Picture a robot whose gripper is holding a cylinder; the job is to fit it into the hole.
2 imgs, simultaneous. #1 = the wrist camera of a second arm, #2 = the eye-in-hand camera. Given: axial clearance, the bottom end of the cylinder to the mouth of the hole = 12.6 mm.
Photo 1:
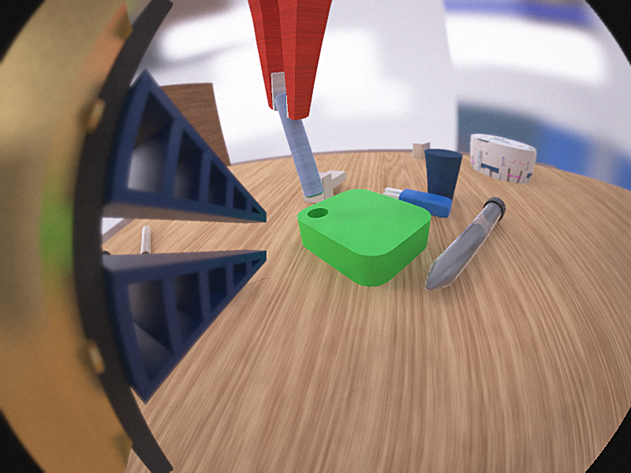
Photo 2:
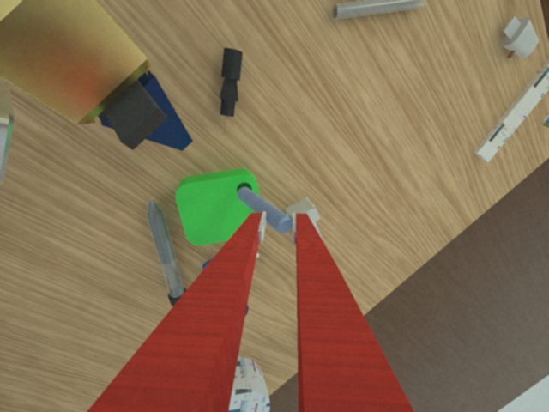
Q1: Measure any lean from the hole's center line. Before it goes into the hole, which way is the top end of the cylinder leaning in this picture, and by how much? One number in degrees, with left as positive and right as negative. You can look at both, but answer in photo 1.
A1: 8°

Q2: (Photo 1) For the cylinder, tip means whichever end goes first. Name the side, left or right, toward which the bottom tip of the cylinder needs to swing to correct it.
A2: left

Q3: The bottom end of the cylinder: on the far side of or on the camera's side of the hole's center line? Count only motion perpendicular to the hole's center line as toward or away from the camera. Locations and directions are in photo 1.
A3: Camera's side

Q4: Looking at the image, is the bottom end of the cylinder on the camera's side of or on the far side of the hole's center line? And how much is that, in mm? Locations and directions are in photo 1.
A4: Camera's side, 3 mm

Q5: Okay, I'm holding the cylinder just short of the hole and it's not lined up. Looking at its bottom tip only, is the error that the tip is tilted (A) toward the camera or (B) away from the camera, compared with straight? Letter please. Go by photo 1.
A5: A

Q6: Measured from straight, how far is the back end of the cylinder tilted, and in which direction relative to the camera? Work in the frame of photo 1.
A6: 16°, away from the camera
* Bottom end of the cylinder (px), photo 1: (315, 195)
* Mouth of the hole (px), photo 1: (317, 212)
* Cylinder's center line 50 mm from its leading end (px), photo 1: (289, 114)
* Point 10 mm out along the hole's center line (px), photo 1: (315, 197)
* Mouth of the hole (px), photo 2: (244, 189)
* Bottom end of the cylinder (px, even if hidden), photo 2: (243, 193)
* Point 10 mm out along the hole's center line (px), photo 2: (246, 193)
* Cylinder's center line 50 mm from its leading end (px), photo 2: (275, 218)
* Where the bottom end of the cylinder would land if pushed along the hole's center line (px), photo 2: (241, 188)
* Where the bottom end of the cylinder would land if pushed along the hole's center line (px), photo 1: (317, 215)

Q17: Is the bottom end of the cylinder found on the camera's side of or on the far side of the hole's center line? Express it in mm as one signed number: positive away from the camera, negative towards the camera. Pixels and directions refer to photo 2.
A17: -2

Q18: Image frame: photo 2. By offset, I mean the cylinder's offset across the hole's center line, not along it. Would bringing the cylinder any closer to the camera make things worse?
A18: Yes
